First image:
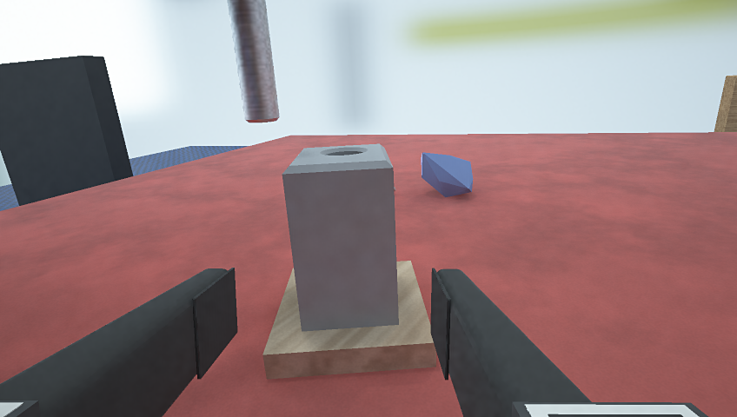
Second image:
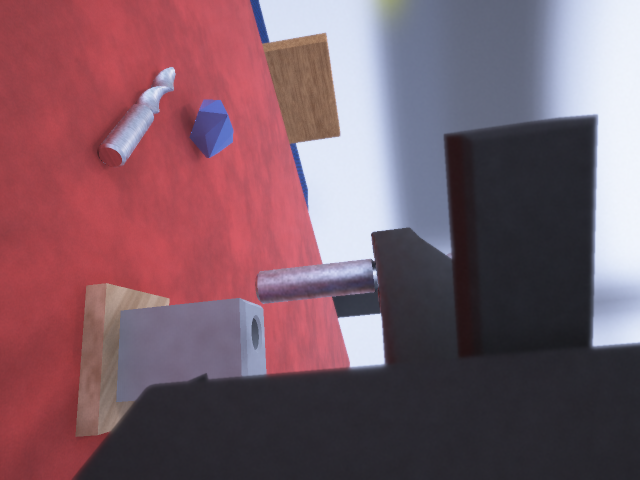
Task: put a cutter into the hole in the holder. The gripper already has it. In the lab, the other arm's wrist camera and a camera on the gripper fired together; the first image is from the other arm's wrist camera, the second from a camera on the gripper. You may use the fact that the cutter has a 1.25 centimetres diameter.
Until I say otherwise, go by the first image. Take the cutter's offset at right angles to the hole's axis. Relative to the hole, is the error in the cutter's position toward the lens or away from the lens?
Away from the lens
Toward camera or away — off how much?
19.6 mm away from the camera.
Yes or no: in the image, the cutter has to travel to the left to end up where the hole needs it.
No
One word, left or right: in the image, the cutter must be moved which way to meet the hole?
right
